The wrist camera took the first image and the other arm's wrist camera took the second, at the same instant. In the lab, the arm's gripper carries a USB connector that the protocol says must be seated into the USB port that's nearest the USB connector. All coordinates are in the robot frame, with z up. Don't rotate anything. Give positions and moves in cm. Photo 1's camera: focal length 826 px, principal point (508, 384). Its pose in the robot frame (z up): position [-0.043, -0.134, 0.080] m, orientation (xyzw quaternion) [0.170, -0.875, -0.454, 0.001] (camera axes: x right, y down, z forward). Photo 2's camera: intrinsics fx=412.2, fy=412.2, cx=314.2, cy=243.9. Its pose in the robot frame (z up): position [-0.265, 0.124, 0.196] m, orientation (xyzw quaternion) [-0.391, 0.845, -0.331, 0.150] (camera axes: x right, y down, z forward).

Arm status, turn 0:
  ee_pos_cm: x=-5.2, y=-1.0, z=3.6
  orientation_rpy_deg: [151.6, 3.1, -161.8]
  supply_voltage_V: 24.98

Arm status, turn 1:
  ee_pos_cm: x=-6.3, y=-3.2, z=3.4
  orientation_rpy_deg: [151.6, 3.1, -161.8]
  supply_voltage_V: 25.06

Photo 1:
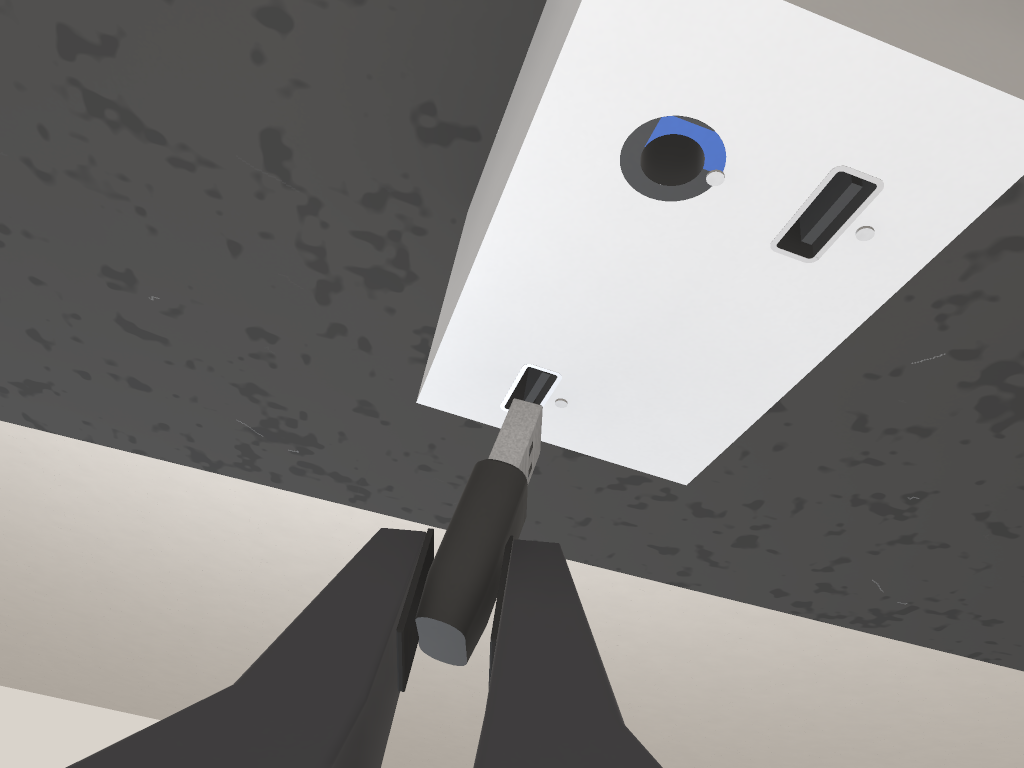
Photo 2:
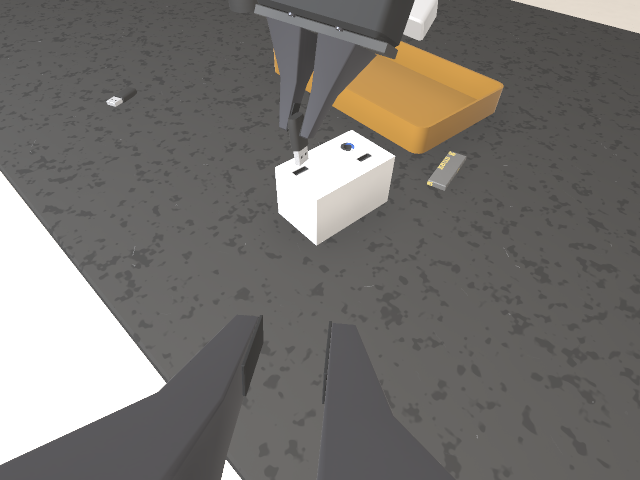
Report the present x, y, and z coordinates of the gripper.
x=-6.3, y=-3.2, z=3.4

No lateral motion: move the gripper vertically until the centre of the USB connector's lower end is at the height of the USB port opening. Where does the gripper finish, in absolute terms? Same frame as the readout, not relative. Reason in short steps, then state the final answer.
Now at x=-6.3, y=-3.2, z=3.4
Move by x=0.0, y=0.0, z=-0.7
x: -6.3 + 0.0 = -6.3
y: -3.2 + 0.0 = -3.2
z: 3.4 - 0.7 = 2.7
=> x=-6.3, y=-3.2, z=2.7

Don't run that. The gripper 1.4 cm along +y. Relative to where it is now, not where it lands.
x=0.0, y=1.4, z=0.0
